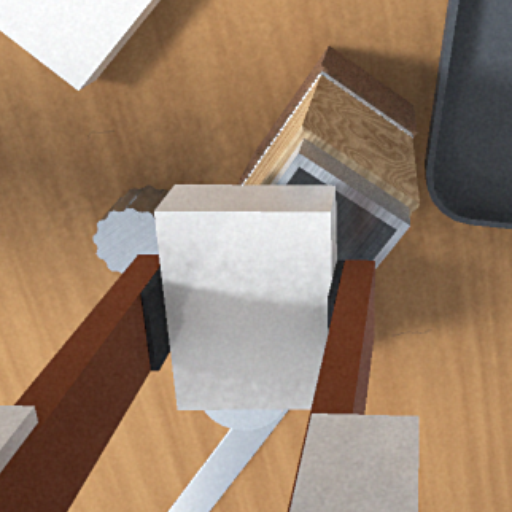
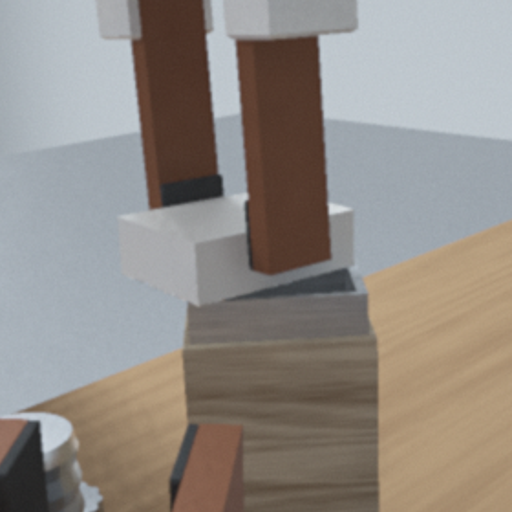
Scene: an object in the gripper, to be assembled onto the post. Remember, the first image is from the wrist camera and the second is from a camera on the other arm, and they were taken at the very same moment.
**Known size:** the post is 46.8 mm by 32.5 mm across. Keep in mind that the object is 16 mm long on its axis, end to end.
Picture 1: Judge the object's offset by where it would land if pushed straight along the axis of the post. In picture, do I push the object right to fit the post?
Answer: Yes
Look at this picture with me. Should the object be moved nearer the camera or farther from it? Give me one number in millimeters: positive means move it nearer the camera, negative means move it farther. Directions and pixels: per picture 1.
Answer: +7.6 mm
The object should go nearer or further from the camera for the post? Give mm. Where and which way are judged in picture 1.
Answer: Nearer, 7.6 mm.
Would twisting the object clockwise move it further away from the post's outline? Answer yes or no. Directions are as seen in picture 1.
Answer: No
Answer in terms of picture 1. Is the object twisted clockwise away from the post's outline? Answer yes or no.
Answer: No
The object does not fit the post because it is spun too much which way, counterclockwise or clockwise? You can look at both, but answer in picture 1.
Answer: counterclockwise
